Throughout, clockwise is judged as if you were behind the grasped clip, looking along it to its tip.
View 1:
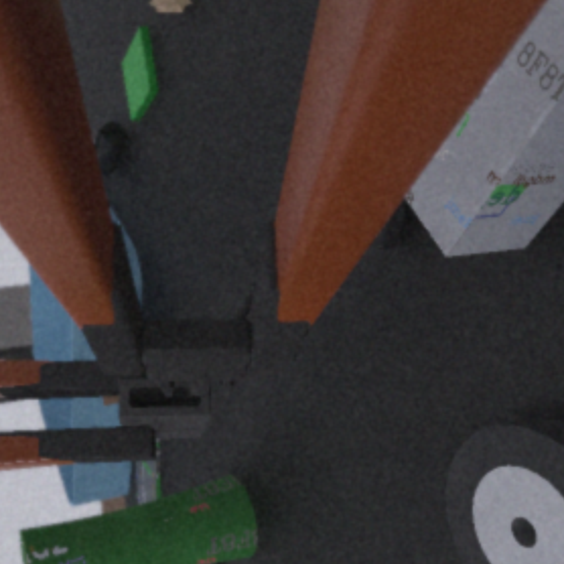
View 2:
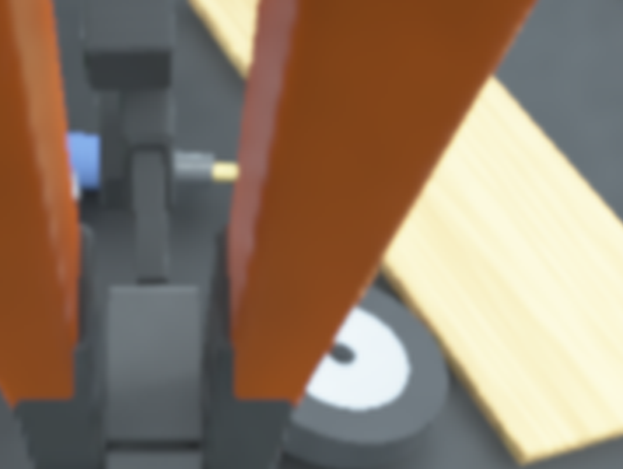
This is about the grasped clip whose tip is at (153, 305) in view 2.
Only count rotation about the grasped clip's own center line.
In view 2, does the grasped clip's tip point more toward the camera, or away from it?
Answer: toward
